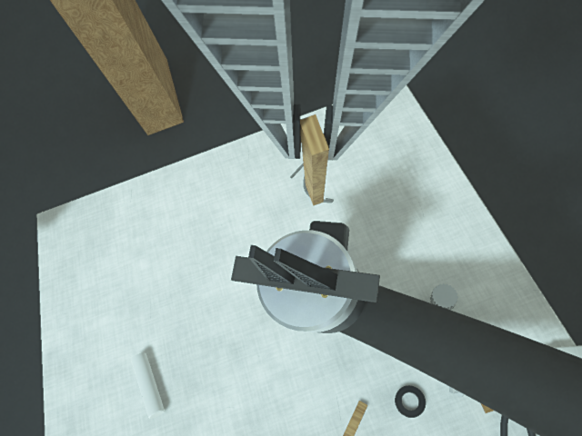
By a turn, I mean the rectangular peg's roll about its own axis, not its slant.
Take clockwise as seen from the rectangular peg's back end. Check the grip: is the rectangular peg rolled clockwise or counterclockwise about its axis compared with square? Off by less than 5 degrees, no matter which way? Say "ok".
Counterclockwise

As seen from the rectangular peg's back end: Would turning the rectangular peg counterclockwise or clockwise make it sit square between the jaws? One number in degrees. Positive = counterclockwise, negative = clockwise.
-22

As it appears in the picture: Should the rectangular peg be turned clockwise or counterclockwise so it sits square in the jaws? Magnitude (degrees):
22 degrees clockwise
